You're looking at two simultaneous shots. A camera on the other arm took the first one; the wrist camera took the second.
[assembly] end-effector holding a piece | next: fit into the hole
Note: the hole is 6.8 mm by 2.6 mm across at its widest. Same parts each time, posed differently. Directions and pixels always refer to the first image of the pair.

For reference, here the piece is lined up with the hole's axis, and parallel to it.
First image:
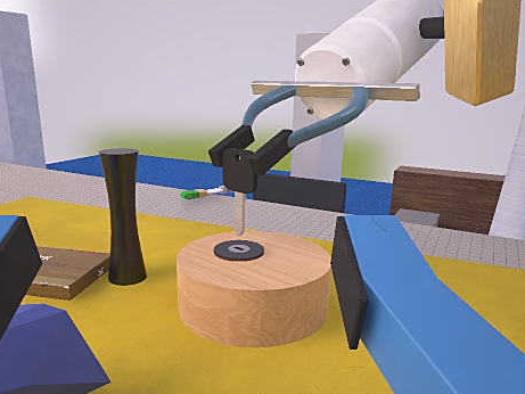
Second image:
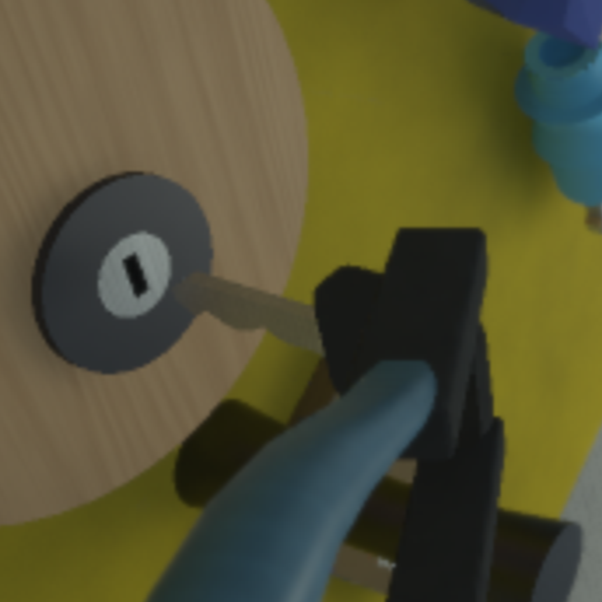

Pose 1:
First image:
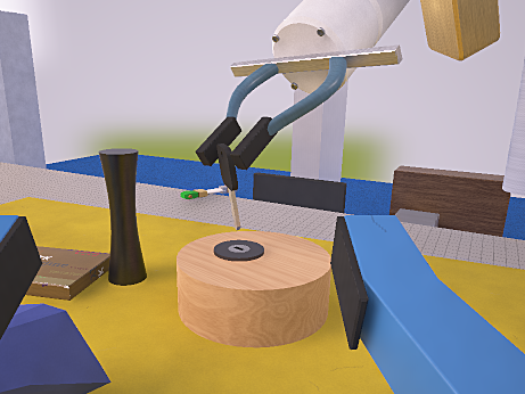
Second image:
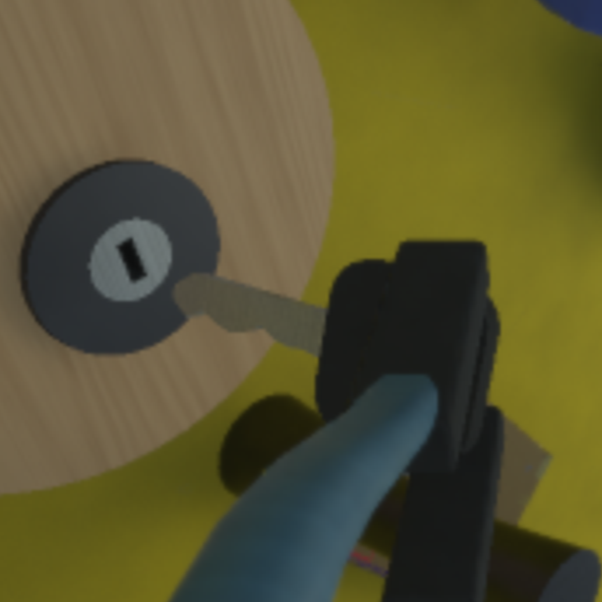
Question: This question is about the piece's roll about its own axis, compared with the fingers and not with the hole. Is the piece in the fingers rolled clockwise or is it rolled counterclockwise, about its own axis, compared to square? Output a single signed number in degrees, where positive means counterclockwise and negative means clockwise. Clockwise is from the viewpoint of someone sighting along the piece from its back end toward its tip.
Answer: -30

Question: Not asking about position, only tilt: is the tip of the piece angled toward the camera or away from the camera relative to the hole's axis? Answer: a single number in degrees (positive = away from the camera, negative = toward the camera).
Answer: 5

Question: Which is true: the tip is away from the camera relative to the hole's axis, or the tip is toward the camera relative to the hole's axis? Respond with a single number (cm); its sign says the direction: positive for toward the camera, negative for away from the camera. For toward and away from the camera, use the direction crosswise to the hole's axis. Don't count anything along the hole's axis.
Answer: -0.11
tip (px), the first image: (237, 229)
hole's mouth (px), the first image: (239, 248)
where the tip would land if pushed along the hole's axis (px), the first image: (237, 247)

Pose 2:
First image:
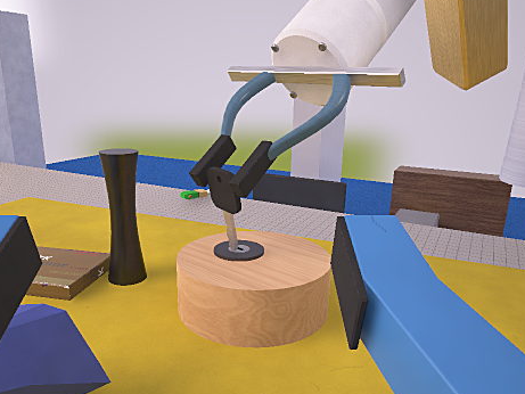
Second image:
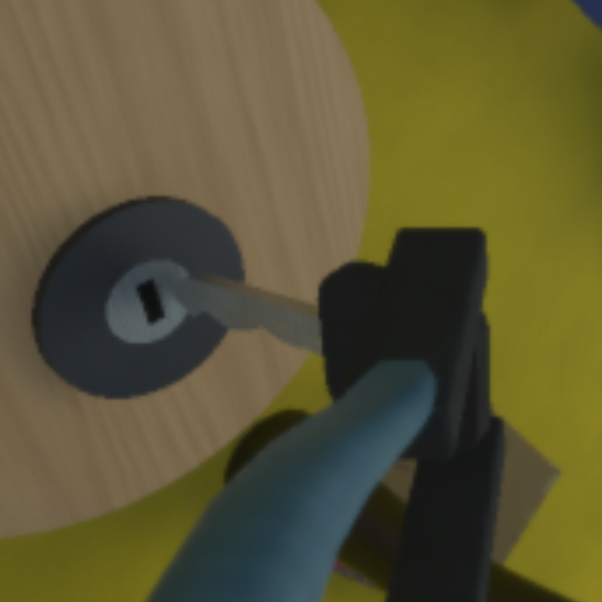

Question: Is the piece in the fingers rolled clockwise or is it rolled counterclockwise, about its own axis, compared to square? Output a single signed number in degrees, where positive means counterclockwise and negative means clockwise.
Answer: -9

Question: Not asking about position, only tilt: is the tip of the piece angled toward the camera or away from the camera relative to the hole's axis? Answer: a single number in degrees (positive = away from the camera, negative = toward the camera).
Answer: 10

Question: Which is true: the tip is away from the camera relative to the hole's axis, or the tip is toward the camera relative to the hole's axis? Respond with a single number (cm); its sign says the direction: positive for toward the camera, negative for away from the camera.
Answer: 0.30
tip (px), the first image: (234, 249)
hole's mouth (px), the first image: (239, 248)
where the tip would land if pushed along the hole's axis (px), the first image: (234, 250)

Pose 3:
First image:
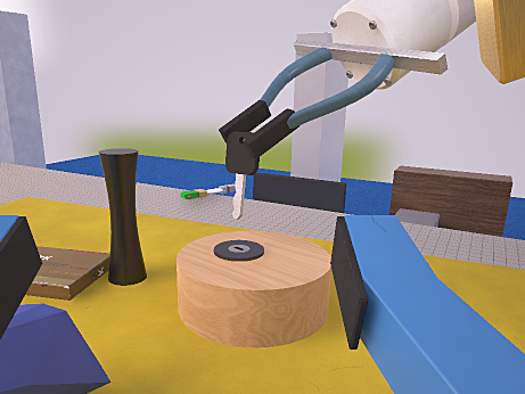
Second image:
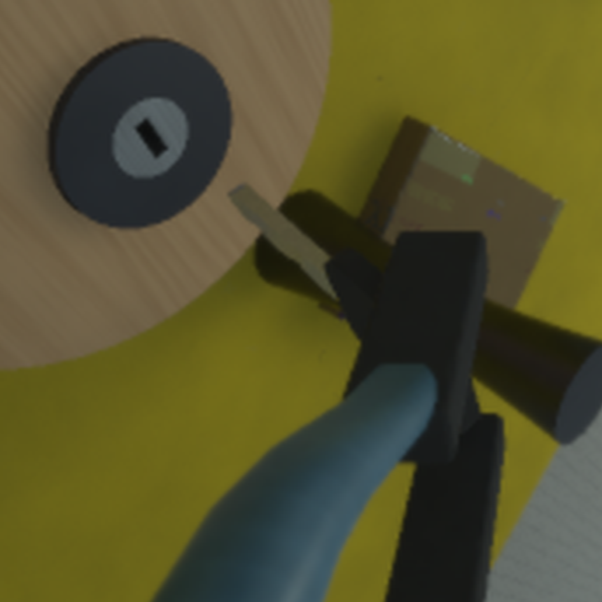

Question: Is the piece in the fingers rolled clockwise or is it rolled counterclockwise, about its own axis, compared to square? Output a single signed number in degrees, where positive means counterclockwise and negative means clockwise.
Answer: 15

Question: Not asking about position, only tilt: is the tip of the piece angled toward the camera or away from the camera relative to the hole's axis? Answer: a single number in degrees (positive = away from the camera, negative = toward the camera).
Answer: -10

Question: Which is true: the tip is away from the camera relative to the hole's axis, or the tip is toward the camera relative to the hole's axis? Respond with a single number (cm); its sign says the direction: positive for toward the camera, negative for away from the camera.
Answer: -0.20
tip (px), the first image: (236, 219)
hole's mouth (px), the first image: (239, 248)
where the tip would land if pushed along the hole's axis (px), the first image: (236, 247)

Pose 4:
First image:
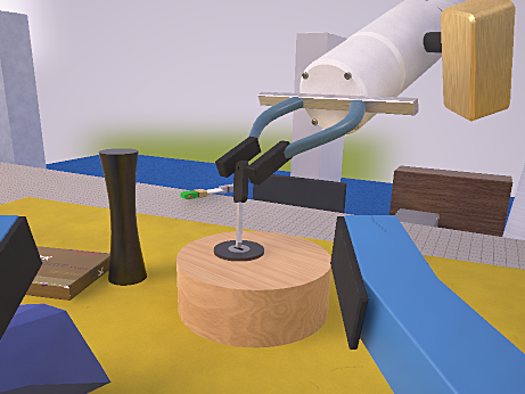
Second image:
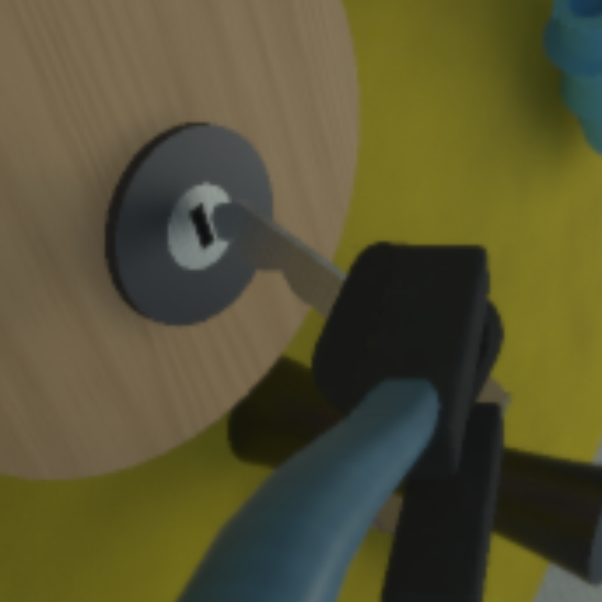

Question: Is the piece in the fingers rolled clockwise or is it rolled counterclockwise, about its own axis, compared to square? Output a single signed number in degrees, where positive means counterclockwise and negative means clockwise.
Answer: -33

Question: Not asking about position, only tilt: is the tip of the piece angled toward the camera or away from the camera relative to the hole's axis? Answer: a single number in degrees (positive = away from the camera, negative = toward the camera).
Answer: -18

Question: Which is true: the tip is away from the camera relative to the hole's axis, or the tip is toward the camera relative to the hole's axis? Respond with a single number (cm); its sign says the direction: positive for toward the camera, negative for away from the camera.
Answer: 0.29
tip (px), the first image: (238, 247)
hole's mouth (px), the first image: (239, 248)
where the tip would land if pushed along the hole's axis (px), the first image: (238, 250)

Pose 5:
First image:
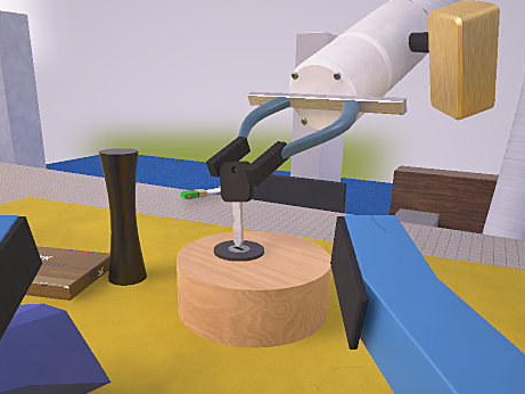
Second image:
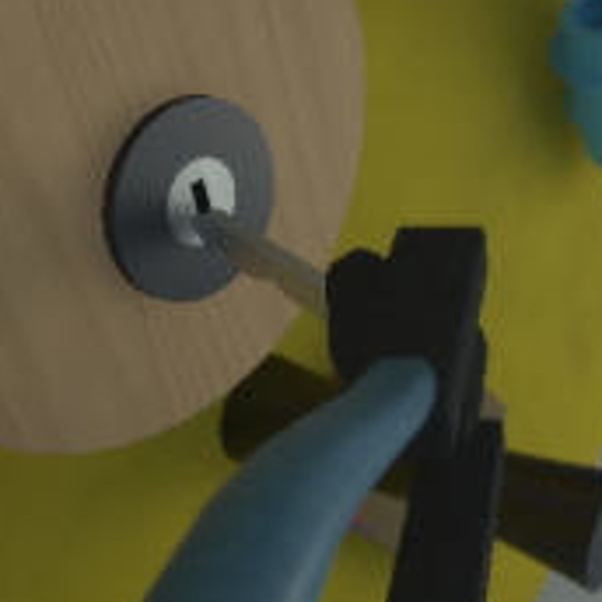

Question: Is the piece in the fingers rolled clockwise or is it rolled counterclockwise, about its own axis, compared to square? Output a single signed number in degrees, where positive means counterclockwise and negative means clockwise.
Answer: -1

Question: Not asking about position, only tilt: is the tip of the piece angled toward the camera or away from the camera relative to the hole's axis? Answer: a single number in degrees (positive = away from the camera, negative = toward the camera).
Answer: -14

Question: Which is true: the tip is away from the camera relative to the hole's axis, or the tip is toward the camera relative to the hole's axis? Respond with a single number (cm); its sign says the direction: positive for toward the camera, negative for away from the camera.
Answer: -0.26
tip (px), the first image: (238, 246)
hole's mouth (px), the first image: (239, 248)
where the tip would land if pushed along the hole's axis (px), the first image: (238, 247)
